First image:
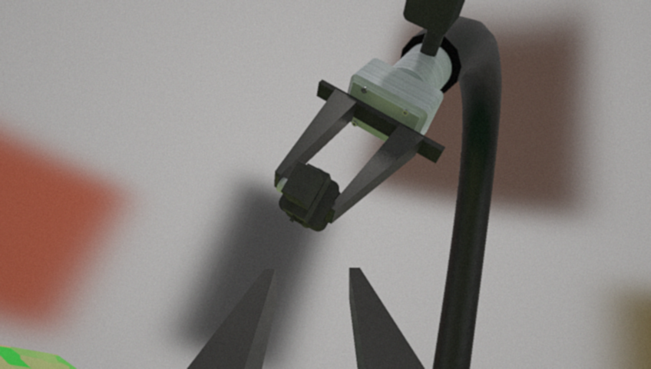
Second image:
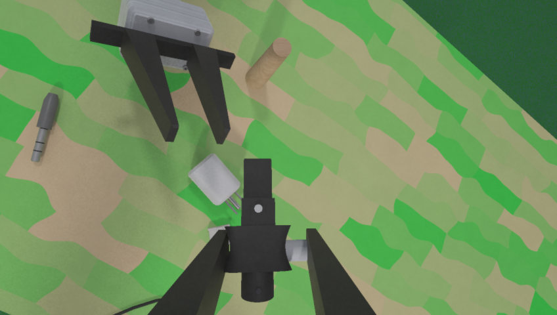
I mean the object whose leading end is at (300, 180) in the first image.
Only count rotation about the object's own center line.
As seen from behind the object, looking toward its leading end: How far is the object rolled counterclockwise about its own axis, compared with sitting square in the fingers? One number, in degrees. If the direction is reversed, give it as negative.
-6
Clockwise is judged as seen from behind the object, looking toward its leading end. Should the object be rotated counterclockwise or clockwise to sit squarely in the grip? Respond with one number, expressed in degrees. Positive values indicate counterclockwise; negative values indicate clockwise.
+6
